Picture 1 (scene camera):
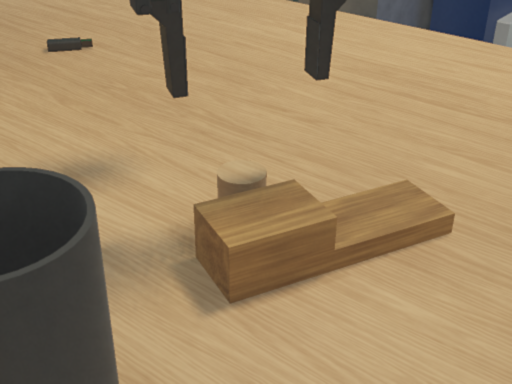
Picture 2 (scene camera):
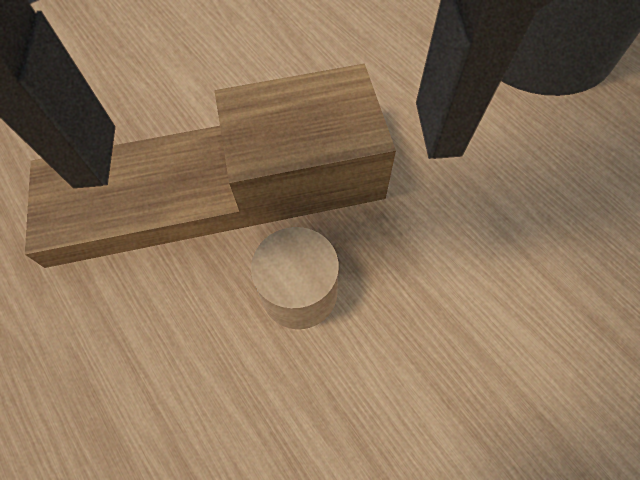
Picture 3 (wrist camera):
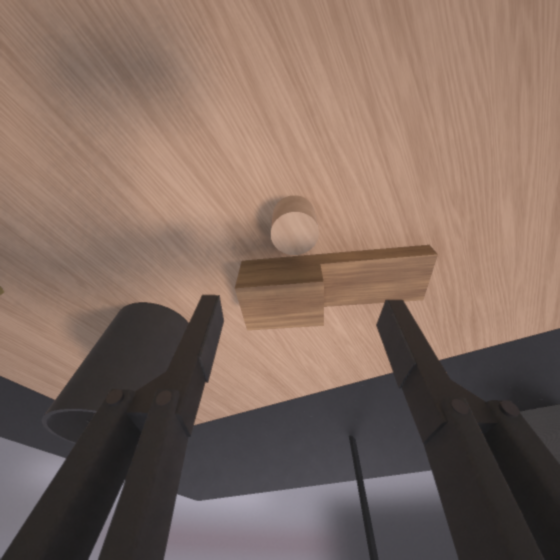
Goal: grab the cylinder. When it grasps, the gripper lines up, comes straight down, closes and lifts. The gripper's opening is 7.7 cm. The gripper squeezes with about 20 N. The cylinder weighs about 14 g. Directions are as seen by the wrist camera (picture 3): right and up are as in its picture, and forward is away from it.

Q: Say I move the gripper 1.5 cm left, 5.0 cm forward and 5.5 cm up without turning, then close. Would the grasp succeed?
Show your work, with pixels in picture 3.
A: Open fingertips: (217, 219) and (330, 222)
Their height above the table: 1.8 cm
Way in: clear.
The fingers overlap it by 1.1 cm from their tips.
Width at the pads: 3.1 cm
Once gripped, the pads press on it head-on.
Weight: about 14 g
Center of mass: (294, 224), 0.5 cm horizontally from the middle of where it's gripped
The pads can hold that.
Answer: Yes

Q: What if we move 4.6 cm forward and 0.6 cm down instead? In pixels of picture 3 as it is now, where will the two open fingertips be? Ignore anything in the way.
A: (237, 310) and (353, 313)

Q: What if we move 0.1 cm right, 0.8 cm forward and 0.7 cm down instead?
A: (228, 320) and (376, 324)
